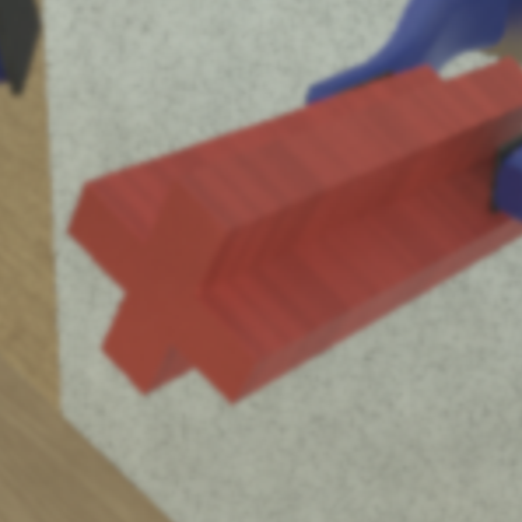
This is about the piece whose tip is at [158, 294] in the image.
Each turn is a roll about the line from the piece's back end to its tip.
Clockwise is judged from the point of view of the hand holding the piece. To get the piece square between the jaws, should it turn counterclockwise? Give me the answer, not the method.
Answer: No
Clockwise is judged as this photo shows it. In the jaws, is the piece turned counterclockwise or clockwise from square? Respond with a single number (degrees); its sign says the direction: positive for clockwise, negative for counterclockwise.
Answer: 26
